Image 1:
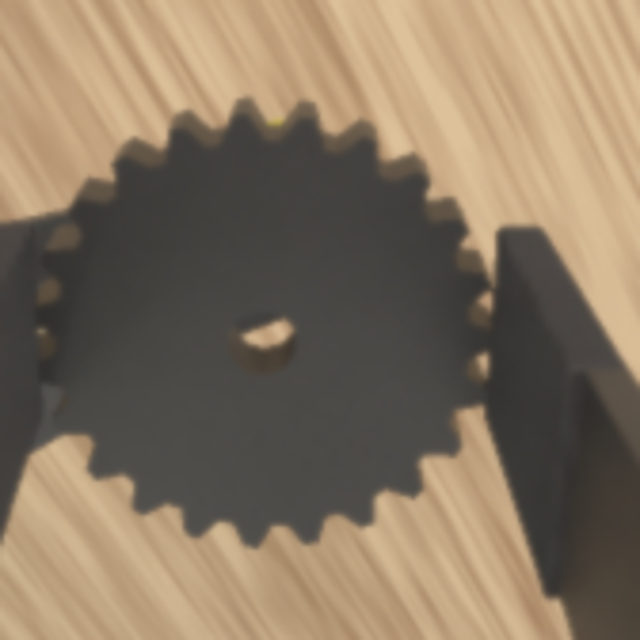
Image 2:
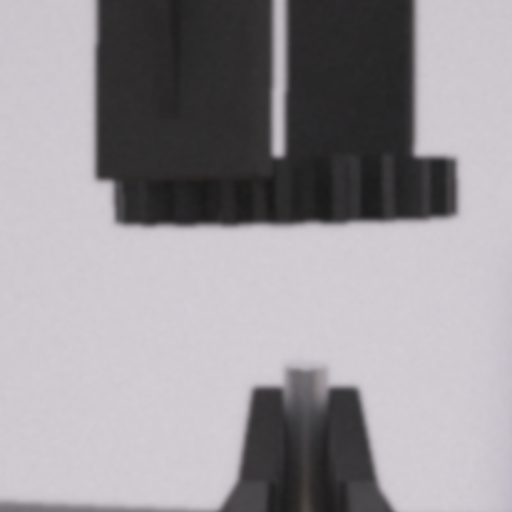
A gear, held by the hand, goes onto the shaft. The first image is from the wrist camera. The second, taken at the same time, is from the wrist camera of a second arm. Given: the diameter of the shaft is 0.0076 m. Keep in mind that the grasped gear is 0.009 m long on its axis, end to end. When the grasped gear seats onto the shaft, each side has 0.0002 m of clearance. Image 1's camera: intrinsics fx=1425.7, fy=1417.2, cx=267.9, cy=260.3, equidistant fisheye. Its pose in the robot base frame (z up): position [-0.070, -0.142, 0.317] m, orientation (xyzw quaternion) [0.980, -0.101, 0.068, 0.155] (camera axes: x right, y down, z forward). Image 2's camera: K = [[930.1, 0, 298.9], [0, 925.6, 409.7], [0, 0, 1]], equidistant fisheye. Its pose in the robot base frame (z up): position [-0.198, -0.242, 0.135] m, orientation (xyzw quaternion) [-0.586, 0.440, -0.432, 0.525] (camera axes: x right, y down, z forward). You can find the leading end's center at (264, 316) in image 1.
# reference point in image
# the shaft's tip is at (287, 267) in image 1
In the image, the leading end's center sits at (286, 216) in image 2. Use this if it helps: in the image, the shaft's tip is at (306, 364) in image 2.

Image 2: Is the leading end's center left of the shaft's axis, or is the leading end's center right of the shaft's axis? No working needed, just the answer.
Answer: Left
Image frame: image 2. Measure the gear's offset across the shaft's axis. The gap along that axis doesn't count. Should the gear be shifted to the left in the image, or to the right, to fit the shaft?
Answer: It should be shifted to the right.
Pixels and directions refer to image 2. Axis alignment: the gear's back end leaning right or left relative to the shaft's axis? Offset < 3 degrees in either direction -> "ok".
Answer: ok
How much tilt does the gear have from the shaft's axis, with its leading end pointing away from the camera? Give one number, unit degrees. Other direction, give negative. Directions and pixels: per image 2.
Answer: 1
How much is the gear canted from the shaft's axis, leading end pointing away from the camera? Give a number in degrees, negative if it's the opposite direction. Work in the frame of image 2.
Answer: 1
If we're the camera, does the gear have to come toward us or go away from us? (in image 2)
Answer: away from us
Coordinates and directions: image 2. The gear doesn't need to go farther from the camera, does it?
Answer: Yes, it does.
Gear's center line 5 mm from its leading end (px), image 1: (263, 330)
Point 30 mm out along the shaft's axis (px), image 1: (290, 348)
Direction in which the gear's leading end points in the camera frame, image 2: [0.02, 0.97, 0.25]
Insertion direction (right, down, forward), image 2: [0.00, 0.97, 0.24]
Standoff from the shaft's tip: 24.8 mm
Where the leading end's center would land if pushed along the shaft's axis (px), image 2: (286, 367)
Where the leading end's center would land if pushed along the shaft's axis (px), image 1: (265, 252)
